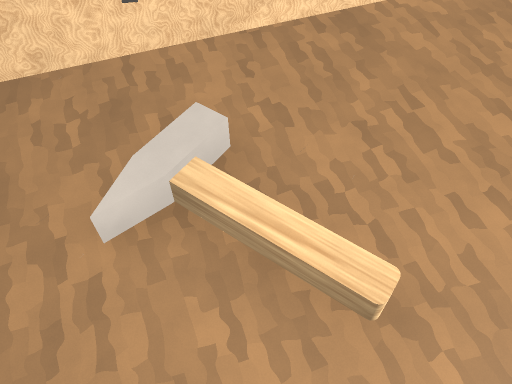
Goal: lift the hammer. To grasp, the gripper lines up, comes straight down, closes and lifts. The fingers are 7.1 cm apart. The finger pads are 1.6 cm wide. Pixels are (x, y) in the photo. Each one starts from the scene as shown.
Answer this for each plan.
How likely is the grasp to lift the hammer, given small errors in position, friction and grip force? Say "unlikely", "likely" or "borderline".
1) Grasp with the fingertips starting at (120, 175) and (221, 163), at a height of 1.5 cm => borderline
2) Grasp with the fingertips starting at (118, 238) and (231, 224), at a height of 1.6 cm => unlikely
